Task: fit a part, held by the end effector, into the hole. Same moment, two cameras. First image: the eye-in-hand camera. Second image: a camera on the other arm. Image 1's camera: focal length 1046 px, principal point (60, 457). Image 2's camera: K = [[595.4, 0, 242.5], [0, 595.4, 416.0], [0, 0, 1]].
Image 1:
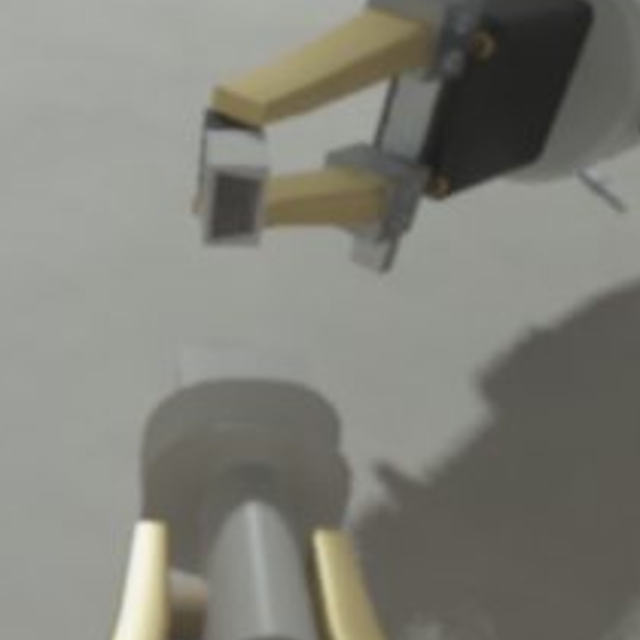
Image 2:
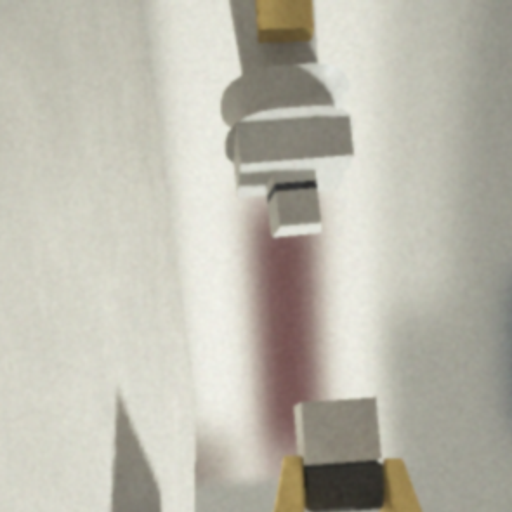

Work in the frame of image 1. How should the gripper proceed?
Swing the part's back end 2° toward the camera, pivoting on its tip. Shift the part 4.1 mm right and 3.7 mm toward the camera. Then guide it straight in.
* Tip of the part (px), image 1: (227, 362)
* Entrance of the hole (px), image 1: (235, 207)
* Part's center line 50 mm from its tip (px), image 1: (253, 603)
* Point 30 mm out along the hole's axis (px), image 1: (245, 293)
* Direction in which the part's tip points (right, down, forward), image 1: [0.04, -0.70, 0.71]
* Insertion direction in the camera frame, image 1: [0.06, -0.68, 0.73]
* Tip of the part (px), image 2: (298, 230)
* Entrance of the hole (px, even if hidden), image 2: (333, 401)
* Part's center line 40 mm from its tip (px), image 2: (280, 75)
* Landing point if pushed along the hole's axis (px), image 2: (313, 404)
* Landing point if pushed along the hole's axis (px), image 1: (215, 226)
